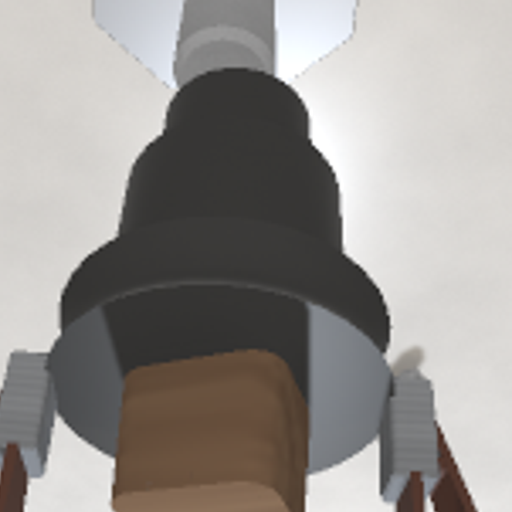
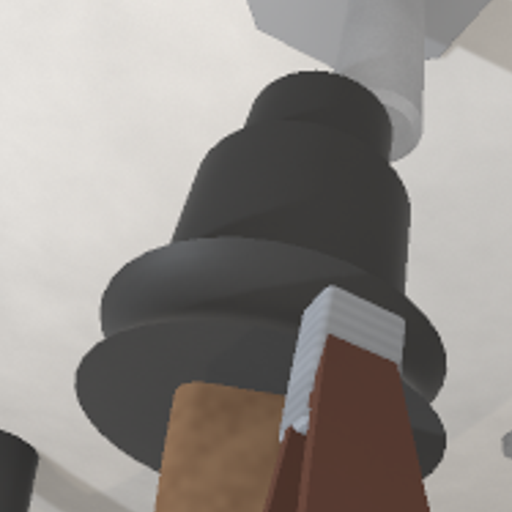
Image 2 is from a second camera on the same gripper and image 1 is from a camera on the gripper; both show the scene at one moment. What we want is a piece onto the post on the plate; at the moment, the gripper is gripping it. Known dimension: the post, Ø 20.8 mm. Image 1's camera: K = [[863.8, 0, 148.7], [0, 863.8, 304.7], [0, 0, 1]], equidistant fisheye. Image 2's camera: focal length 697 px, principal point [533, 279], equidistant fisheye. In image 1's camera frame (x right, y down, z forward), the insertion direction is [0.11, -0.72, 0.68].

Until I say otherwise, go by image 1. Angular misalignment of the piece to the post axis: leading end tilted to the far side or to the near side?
near side
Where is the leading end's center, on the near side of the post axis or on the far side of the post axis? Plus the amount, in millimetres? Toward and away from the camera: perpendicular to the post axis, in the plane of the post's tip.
far side, 10.4 mm
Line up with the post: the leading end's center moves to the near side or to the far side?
near side
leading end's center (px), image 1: [237, 126]
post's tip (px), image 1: [224, 76]
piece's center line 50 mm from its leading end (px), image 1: [225, 315]
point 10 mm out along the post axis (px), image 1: [221, 103]
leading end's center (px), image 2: [320, 131]
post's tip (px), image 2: [372, 134]
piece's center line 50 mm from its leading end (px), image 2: [273, 336]
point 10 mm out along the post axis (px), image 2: [369, 167]
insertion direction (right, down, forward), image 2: [-0.10, -0.79, 0.60]
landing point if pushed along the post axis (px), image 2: [321, 123]
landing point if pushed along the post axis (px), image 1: [238, 119]
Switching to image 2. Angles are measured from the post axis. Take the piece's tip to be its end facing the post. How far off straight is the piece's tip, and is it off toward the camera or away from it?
2°, away from the camera
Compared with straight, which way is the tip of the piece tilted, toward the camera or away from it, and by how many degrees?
Away from the camera, 2°
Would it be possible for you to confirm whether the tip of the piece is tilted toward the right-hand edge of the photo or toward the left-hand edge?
It is tilted toward the right-hand edge.
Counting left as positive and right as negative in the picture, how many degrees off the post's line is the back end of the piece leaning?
3°
